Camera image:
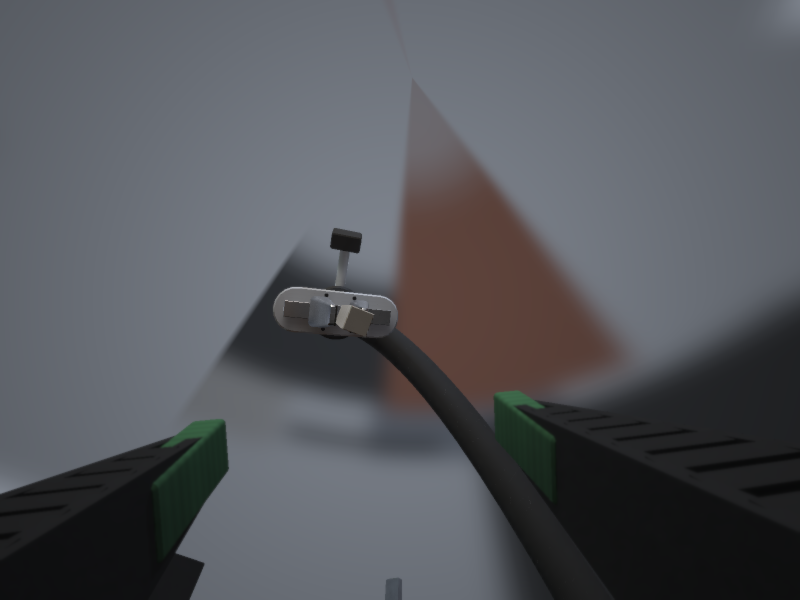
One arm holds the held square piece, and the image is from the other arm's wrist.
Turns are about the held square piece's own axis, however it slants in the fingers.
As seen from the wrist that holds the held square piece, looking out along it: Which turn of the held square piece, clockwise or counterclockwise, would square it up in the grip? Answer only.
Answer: Clockwise
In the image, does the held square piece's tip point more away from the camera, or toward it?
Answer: Toward
